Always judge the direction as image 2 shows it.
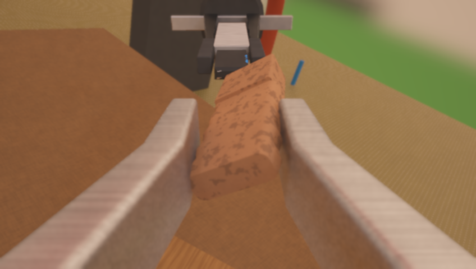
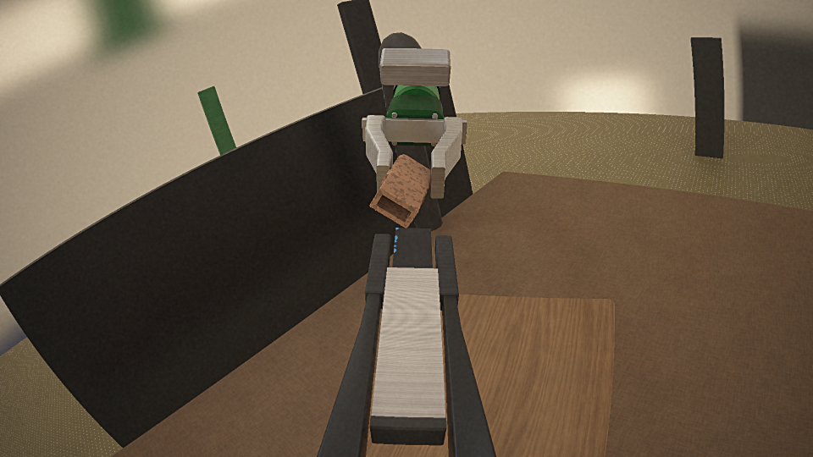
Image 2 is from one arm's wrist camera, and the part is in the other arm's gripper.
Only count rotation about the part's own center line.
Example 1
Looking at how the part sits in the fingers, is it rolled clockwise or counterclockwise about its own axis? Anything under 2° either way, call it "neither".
clockwise
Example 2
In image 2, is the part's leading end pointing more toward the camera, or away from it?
toward
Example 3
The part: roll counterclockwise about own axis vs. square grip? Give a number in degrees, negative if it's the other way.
-29
